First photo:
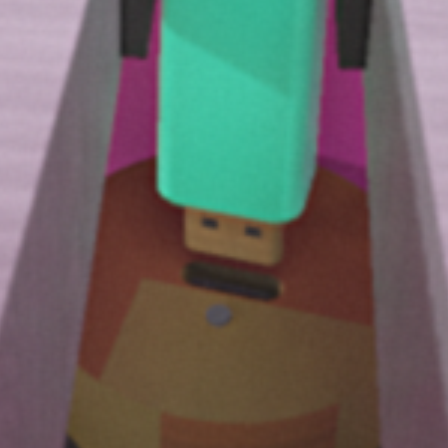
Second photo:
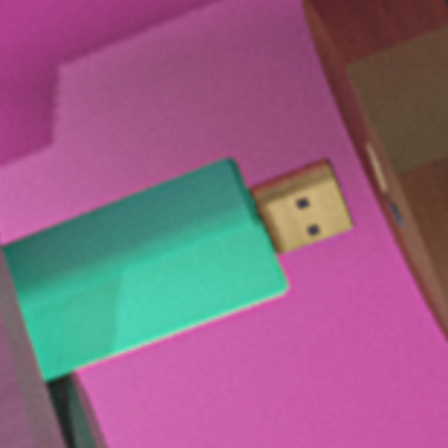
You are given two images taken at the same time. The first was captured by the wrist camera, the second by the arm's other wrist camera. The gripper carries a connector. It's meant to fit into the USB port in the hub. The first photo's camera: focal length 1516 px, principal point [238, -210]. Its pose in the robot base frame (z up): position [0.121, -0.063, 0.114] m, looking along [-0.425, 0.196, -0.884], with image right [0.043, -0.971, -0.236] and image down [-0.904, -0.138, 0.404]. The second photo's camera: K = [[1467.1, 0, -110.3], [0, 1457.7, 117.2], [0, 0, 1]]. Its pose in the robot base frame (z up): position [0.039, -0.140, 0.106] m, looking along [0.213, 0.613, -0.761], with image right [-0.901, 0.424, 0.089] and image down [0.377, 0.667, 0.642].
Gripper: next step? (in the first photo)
It's lined up and straight, so slide it straight in.
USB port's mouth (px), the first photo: [231, 280]
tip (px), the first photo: [233, 248]
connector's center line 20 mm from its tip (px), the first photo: [243, 47]
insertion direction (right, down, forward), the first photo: [-0.04, 0.90, 0.42]
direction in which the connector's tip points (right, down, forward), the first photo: [-0.04, 0.90, 0.42]
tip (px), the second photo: [341, 192]
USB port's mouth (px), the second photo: [380, 178]
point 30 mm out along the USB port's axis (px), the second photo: [50, 302]
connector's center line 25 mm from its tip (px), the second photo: [67, 296]
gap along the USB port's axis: 3.4 mm
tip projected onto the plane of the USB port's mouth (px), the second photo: [380, 177]
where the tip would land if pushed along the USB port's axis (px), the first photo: [231, 280]
